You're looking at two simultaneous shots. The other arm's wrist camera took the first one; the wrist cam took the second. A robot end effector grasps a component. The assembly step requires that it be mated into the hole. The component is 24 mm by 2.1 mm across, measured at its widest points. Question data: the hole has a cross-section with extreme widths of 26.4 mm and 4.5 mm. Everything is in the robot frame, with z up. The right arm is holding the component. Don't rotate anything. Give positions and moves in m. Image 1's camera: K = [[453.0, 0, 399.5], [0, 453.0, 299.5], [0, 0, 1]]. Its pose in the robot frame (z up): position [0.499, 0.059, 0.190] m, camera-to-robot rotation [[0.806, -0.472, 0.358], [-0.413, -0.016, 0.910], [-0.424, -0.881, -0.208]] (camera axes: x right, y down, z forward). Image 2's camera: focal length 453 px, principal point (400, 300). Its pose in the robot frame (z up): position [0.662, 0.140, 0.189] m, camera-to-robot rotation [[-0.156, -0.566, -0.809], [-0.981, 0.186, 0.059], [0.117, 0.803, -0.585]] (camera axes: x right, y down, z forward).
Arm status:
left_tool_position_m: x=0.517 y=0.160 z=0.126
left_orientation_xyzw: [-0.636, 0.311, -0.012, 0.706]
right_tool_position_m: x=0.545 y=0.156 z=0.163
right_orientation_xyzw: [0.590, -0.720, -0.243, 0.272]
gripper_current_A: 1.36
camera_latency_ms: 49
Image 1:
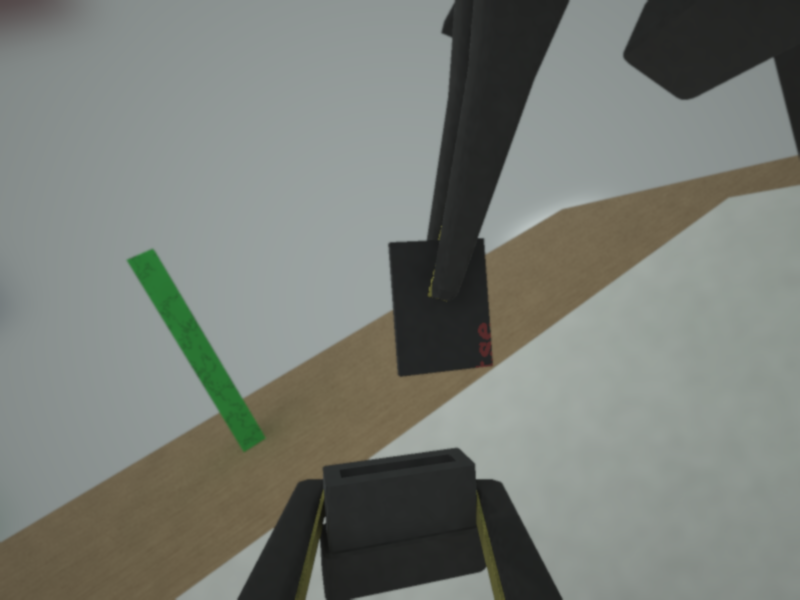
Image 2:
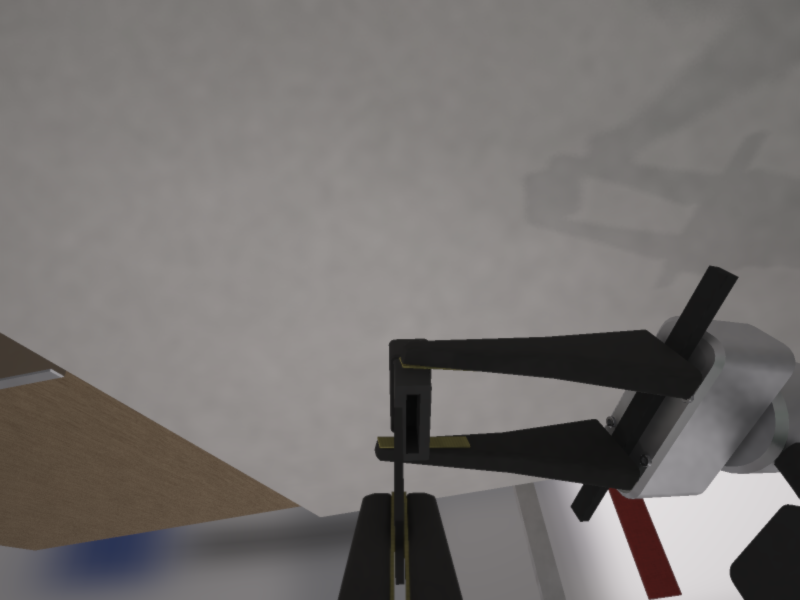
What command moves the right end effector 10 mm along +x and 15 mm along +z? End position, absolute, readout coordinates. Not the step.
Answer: x=0.555 y=0.156 z=0.178
